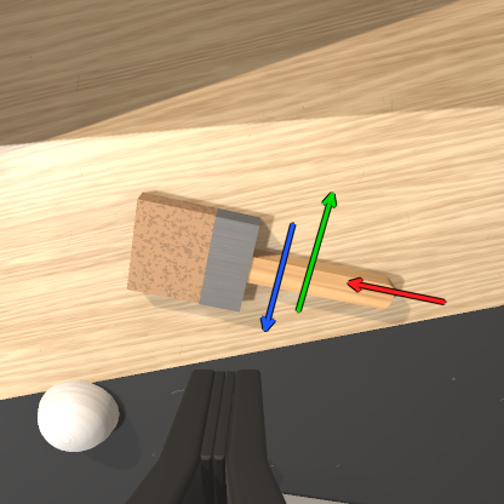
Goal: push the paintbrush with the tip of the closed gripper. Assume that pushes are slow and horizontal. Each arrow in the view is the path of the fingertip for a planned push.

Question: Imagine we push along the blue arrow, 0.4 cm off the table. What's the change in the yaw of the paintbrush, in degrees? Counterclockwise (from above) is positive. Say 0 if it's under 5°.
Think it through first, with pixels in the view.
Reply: The push goes from (292, 224) to (265, 328).
In the view, it goes mostly down.
The center of mass is at (236, 262).
The push's line passes right of the center of mass.
Pushing down, right of the center of mass, turns it clockwise.
Answer: -46
